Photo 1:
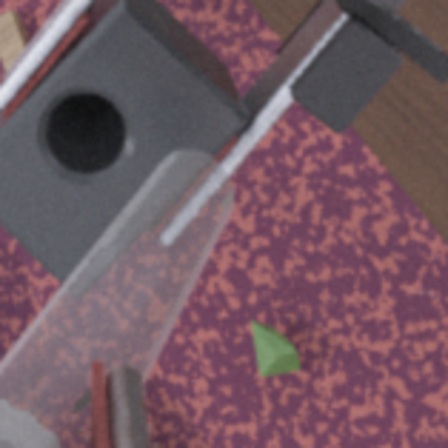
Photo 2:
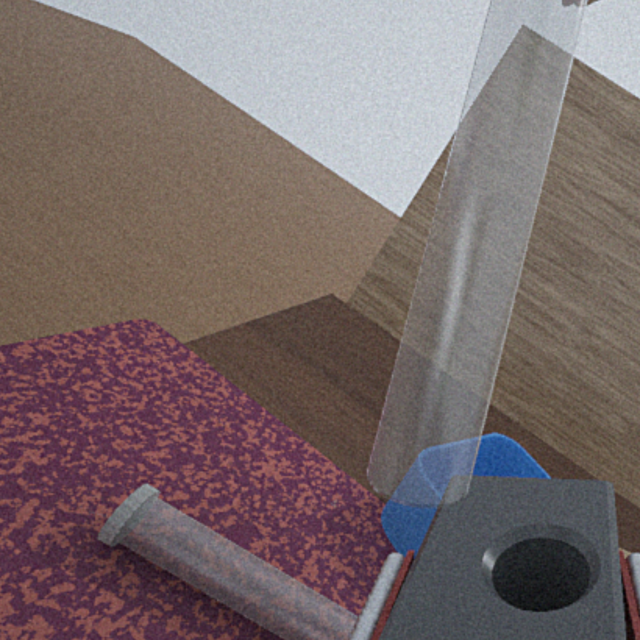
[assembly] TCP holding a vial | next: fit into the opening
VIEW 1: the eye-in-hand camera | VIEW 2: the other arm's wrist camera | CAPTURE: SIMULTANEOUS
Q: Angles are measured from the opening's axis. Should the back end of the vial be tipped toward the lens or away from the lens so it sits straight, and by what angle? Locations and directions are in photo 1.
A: Away from the lens, 2°
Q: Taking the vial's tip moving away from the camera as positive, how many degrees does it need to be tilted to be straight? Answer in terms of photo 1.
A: -2°
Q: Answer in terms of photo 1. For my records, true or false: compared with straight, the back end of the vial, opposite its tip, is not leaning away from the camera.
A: True
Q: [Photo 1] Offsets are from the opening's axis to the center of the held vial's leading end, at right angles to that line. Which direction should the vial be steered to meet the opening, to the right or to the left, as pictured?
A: It should be steered to the left.
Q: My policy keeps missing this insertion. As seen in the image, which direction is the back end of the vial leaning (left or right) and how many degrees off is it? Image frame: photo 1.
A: Left, 17 degrees
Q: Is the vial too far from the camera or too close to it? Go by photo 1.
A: Too far from the camera, by 5 mm.
